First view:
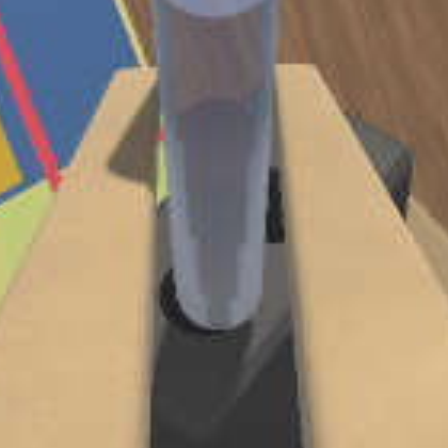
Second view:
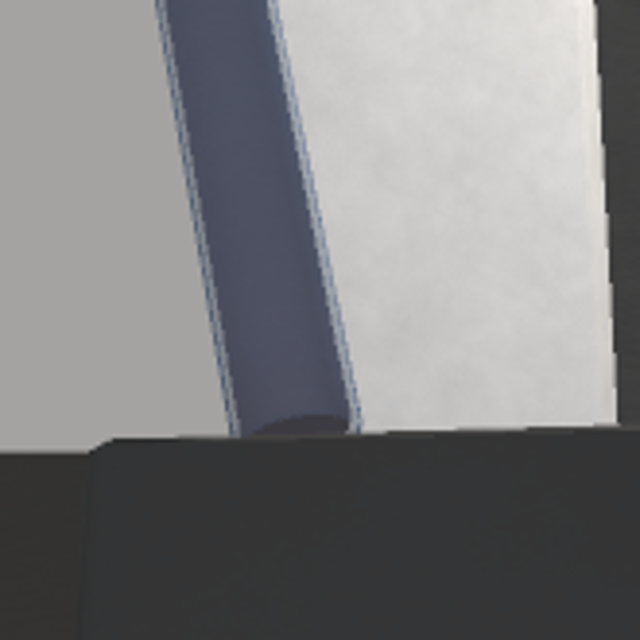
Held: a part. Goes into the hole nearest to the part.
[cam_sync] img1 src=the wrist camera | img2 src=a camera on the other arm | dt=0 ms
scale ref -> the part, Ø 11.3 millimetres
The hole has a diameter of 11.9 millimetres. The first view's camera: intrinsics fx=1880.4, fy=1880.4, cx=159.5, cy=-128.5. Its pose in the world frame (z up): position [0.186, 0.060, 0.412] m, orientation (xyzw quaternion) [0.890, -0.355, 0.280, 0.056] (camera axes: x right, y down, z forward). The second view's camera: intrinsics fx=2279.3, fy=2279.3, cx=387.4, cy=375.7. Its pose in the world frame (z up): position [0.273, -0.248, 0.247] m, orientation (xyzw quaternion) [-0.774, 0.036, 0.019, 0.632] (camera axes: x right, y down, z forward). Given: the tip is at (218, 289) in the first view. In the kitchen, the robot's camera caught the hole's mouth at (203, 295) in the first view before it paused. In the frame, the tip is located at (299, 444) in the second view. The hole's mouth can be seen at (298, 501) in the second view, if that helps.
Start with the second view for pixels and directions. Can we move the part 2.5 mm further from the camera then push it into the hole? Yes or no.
No. Tilt the part's rear end 9.9° to the right and 6.9° further from the camera, pivoting on its tip. Then make that move, and guide it straight in.
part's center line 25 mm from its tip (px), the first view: (217, 231)
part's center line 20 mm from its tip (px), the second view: (262, 246)
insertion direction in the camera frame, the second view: [0.02, 0.81, -0.58]
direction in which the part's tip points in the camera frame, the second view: [0.18, 0.87, -0.47]
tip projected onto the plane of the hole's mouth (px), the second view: (299, 485)
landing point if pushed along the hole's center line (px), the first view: (219, 304)
